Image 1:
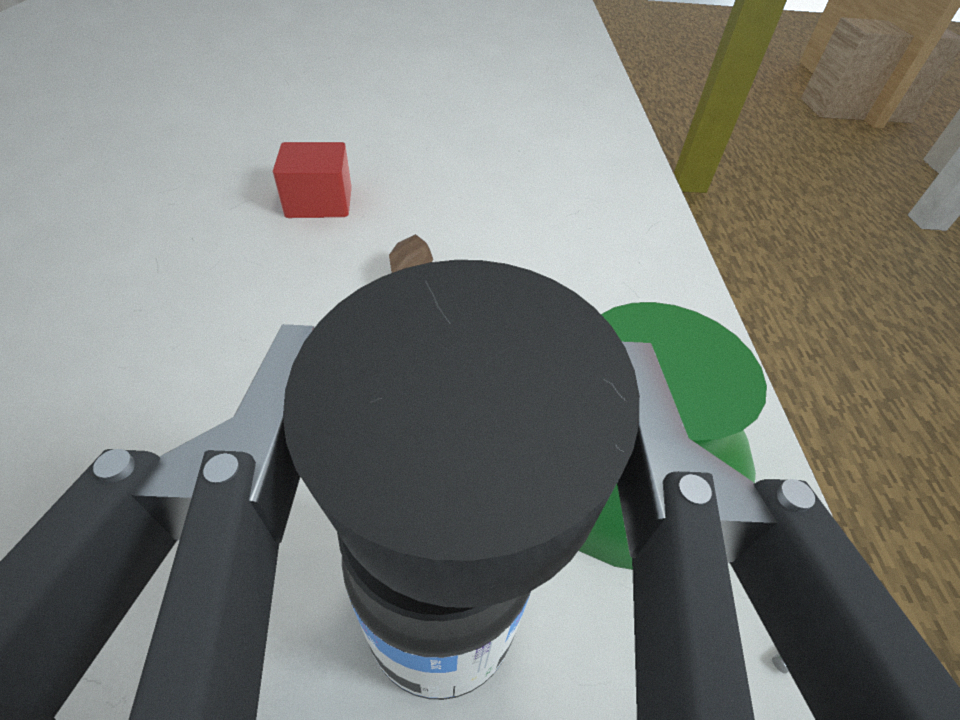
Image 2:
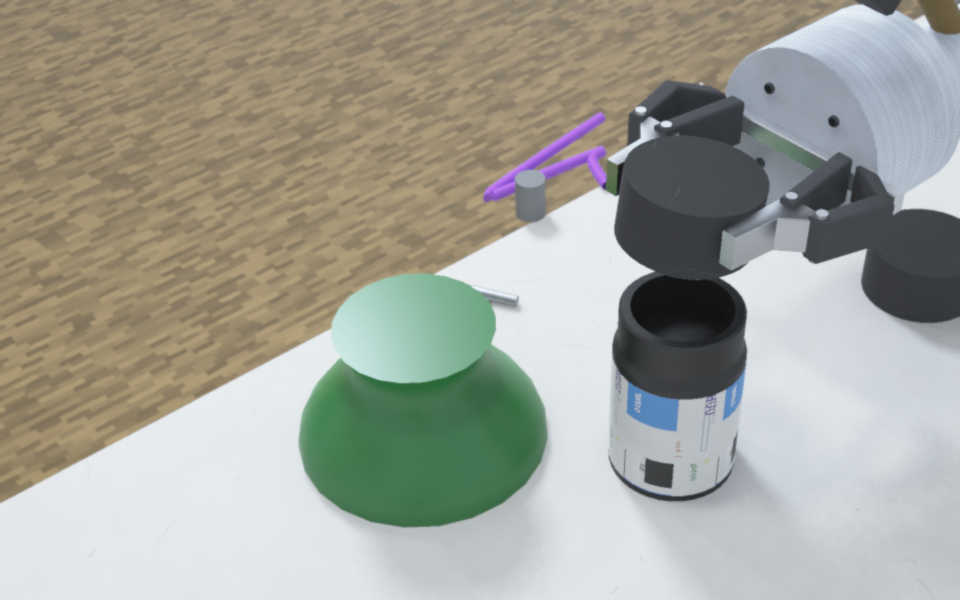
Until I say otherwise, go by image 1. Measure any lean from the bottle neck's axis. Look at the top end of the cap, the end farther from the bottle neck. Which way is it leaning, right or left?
Left
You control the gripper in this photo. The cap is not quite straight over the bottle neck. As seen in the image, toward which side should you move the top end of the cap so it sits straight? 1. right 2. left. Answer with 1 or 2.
1
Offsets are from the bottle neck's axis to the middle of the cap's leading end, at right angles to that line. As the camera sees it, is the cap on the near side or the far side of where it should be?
the near side
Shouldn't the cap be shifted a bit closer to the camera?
No
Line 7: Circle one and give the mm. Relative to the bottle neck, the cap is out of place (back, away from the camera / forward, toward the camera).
Forward, toward the camera, 3.9 mm
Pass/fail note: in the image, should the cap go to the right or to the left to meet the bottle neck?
To the left
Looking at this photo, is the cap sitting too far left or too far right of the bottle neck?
It's sitting too far right.
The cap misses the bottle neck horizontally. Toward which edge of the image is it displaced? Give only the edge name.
right
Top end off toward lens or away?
toward
